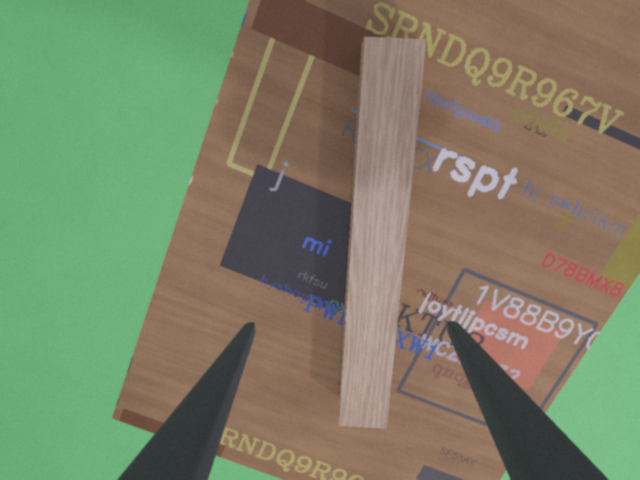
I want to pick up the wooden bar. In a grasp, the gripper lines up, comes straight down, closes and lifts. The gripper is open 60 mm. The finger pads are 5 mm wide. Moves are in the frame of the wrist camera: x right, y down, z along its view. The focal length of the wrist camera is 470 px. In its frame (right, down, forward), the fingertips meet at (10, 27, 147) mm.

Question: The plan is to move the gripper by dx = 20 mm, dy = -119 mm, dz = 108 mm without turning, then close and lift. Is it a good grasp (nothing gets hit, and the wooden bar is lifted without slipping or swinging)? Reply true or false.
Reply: true

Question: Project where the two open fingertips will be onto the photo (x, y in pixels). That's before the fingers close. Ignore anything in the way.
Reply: (319, 73) and (430, 69)

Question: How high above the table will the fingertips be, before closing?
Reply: 8 mm

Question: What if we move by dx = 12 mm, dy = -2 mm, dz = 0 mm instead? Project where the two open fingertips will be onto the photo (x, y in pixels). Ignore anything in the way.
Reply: (293, 322) and (485, 321)

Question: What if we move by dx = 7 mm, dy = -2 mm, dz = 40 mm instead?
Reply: (287, 305) and (438, 304)
